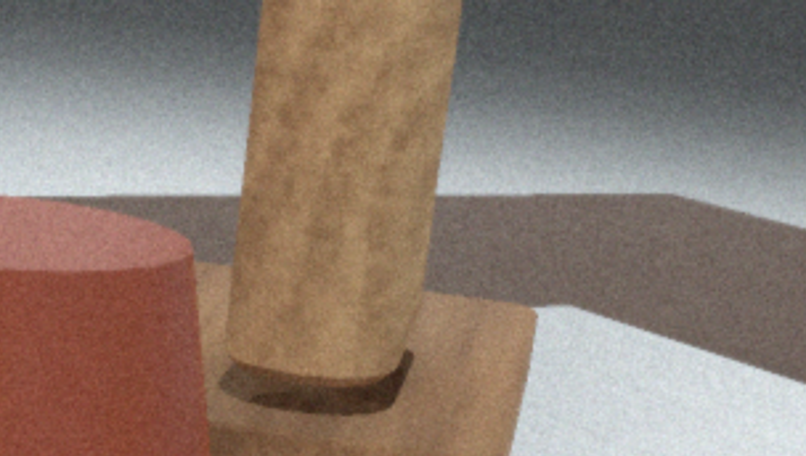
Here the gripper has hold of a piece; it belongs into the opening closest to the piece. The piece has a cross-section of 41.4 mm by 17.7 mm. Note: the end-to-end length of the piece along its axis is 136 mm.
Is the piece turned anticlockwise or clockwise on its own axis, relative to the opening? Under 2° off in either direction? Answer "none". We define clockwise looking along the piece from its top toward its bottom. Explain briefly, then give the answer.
Across its bottom, its midline runs from (252, 334) to (394, 353)
Matched to the opening, that would run from (252, 334) to (394, 353)
So it's rolled about 0°
Answer: none
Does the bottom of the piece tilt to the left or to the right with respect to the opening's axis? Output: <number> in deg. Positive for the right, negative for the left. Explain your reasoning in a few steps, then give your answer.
Bottom at (323, 344)
30 mm back along its center line: (359, 57)
If it were straight, that would be at (359, 57)
The difference has a component of 0.0 px to the left
At about 9.8 px/mm, that's 0.0 / 9.8 = 0.0 mm
Its top leans asin(0.0 / 30) = 0° that way
Answer: 0
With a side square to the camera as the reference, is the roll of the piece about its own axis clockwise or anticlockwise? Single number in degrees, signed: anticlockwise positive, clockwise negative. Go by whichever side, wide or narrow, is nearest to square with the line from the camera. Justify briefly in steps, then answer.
Across its bottom, its midline runs from (252, 334) to (394, 353)
Square to the camera, that would run from (251, 336) to (395, 352)
So it's rolled about 6° clockwise
Answer: -6
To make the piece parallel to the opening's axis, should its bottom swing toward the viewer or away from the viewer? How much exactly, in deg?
0°
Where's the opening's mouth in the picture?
(320, 368)
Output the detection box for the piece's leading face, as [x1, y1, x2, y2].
[236, 307, 404, 385]
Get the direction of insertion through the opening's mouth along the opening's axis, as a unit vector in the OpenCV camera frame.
[-0.09, 0.94, 0.33]
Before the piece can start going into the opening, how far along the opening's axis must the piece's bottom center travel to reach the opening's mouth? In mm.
2.7 mm
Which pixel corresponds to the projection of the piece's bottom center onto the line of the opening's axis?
(323, 344)
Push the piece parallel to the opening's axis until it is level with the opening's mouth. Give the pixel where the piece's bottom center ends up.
(320, 369)
